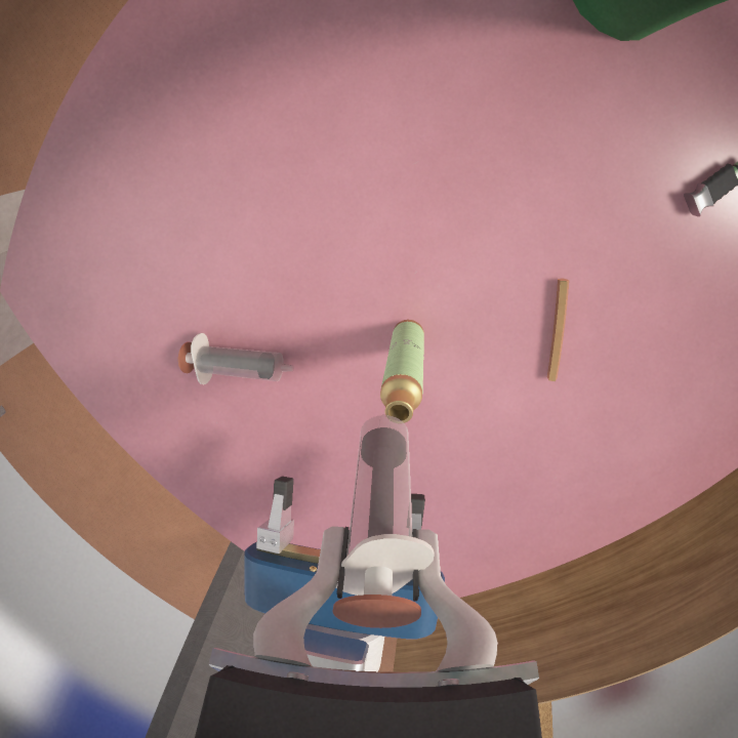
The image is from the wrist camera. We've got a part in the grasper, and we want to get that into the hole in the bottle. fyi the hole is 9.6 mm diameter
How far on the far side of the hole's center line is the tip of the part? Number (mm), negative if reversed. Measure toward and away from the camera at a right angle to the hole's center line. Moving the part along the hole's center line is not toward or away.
+3.7

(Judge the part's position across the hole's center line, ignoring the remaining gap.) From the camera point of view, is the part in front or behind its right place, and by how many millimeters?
Behind, 3.7 mm

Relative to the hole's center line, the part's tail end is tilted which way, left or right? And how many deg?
right, 5°

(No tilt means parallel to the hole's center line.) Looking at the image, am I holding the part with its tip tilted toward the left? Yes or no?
Yes

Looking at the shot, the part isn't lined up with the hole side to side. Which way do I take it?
Right

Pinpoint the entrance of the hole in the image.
(398, 413)

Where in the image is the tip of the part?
(384, 418)

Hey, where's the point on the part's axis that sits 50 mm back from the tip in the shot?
(381, 502)

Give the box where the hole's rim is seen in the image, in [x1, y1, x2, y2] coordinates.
[388, 404, 409, 421]

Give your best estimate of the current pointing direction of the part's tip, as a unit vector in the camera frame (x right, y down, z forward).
[0.06, -0.51, 0.86]

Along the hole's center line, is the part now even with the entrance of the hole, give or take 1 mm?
yes

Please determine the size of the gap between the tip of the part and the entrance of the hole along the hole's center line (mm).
0.8 mm

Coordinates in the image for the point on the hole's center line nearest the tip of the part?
(398, 414)

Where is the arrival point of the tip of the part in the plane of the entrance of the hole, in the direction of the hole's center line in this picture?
(385, 417)
